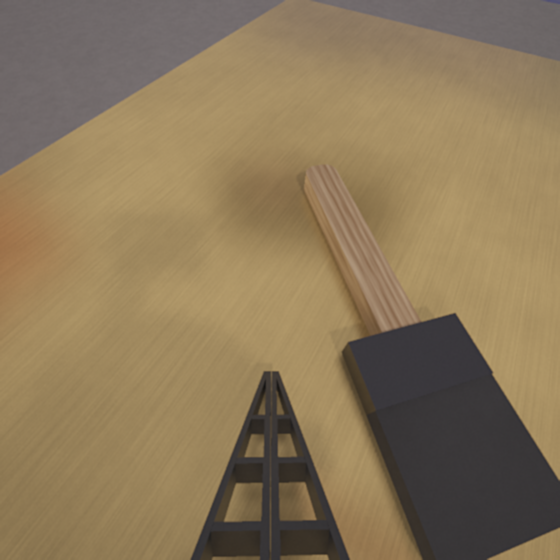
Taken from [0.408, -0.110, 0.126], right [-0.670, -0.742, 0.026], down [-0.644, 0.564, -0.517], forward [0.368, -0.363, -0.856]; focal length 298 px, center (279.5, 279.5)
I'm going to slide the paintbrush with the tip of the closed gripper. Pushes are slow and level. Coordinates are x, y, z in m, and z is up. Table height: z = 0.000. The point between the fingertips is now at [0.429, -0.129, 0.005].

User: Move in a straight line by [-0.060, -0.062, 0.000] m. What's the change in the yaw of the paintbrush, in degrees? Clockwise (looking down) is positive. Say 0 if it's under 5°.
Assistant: -29
